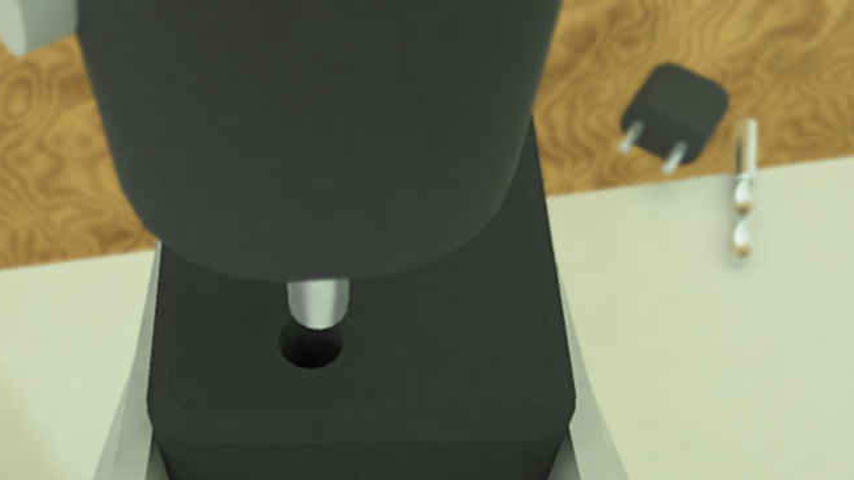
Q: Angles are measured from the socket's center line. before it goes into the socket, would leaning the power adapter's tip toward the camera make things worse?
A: no
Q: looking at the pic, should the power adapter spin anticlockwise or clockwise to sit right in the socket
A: clockwise
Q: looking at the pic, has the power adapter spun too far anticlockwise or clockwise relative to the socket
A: anticlockwise
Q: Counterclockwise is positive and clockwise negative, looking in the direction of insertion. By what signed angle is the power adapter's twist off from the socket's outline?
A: +4°
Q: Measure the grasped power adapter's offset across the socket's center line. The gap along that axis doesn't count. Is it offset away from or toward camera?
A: Toward
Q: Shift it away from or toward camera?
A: Away
